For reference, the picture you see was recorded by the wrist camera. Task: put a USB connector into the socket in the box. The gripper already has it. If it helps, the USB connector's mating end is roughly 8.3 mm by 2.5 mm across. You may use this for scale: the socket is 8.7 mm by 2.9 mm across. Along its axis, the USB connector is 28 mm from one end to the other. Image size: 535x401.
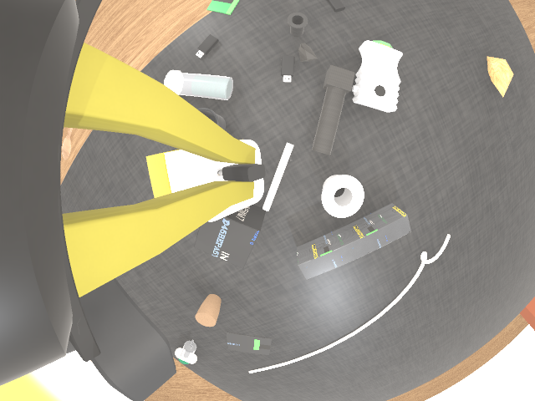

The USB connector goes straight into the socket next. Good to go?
Yes. It's lined up and straight, so slide it straight in.
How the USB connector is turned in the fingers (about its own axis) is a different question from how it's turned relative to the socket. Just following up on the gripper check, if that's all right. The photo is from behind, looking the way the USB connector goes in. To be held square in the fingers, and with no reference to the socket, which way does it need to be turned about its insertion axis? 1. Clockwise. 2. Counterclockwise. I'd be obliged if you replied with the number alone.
1
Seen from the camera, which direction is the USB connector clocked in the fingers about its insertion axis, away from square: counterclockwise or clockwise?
counterclockwise
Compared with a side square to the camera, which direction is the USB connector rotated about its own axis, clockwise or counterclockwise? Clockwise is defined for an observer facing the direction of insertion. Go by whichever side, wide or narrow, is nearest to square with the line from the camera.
Counterclockwise
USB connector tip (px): (223, 171)
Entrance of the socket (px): (223, 171)
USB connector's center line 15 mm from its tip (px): (239, 172)
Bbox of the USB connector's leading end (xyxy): [218, 169, 228, 174]
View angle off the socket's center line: 37.5 degrees
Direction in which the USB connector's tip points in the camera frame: [-0.76, -0.11, 0.64]
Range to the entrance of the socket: 13.3 cm
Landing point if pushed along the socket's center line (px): (222, 171)
